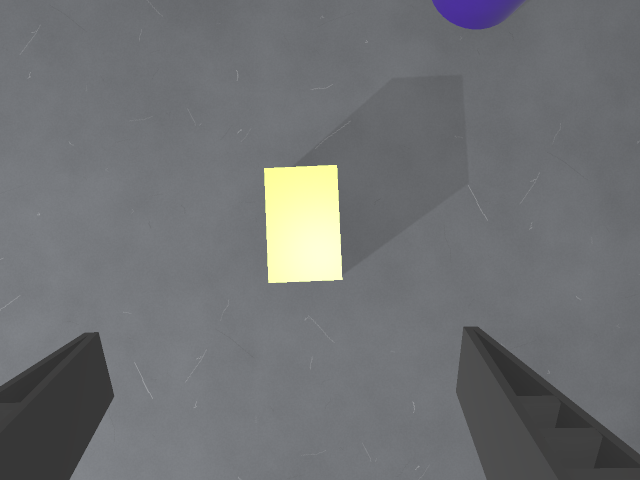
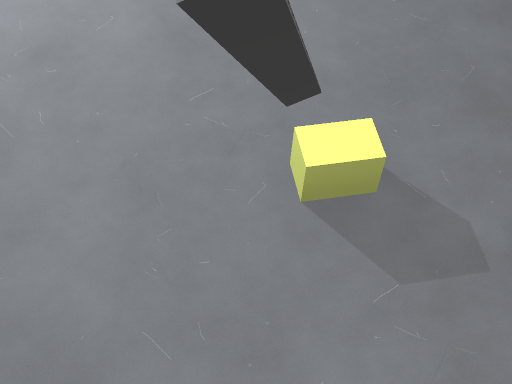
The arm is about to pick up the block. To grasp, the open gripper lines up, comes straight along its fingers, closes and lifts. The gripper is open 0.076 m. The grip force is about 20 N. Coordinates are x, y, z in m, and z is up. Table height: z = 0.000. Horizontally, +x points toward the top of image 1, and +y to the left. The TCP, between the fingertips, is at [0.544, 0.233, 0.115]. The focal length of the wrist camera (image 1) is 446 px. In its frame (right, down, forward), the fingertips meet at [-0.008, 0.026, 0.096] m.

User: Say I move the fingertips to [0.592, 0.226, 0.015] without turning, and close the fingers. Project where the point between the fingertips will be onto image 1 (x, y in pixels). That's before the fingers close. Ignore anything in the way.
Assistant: [319, 202]

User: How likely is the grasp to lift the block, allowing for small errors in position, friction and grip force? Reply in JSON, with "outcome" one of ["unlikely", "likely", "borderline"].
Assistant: {"outcome": "likely"}

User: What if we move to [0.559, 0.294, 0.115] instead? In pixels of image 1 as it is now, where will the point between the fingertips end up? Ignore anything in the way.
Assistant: [5, 289]

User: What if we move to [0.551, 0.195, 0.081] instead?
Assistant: [423, 311]
